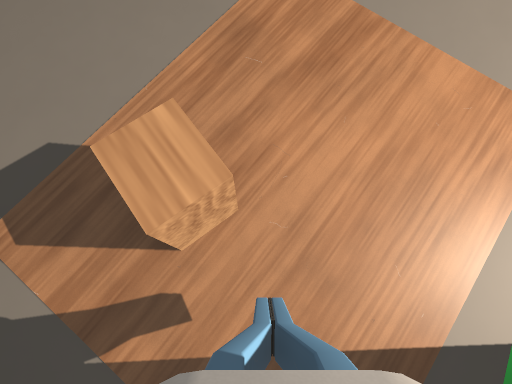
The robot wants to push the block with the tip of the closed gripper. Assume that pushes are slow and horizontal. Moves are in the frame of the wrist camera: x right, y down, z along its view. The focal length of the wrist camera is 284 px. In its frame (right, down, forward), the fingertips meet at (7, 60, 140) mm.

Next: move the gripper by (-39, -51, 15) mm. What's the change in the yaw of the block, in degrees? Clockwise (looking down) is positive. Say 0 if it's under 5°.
0

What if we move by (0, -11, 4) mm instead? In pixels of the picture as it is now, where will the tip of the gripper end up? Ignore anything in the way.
(268, 287)

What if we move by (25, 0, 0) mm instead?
(319, 313)

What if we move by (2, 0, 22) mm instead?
(271, 296)

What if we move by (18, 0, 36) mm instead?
(295, 288)
